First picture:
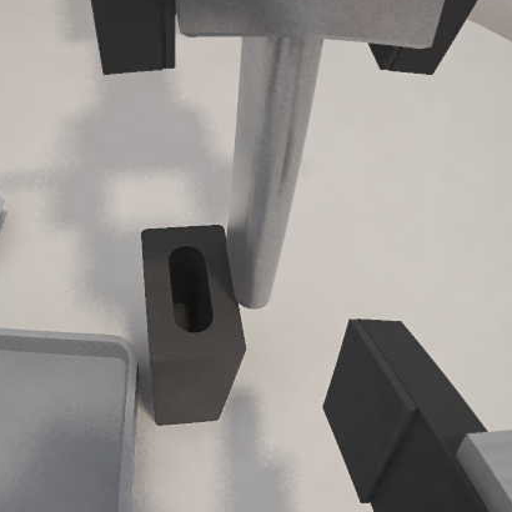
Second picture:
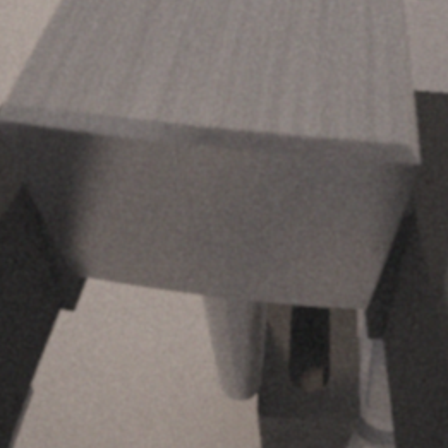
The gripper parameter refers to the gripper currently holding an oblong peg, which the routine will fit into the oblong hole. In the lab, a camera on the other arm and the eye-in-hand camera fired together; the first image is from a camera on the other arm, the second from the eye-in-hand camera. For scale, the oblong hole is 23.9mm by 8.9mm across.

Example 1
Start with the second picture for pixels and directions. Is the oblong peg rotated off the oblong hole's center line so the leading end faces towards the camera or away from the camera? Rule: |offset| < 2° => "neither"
away
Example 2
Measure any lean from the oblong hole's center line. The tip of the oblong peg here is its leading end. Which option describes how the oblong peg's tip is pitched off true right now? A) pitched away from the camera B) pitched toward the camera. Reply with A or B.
A
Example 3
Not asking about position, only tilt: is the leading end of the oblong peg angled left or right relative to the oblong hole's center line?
left
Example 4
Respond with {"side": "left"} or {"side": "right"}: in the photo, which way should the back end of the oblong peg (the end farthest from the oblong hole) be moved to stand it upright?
{"side": "left"}
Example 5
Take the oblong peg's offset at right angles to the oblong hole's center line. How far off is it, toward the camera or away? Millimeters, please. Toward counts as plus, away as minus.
+3 mm
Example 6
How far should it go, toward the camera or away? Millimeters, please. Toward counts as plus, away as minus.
-3 mm
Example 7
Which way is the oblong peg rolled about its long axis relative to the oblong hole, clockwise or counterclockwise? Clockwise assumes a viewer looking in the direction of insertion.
clockwise
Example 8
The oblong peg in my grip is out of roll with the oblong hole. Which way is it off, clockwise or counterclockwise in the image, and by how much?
Clockwise, by 2°.
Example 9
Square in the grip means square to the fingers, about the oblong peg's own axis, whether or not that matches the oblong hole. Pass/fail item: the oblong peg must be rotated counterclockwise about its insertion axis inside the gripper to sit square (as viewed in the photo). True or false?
True
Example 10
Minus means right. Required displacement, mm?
-14 mm
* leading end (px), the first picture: (247, 268)
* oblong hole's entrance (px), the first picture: (190, 287)
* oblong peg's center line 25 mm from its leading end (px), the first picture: (259, 191)
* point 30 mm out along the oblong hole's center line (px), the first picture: (197, 201)
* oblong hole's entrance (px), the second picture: (309, 342)
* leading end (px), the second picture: (243, 350)
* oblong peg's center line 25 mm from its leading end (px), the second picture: (240, 306)
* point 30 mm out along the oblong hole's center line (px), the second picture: (316, 274)
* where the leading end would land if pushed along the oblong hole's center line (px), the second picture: (244, 352)
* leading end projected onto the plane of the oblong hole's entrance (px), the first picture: (246, 271)
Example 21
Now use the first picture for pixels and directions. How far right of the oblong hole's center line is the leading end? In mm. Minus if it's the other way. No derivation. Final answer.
13
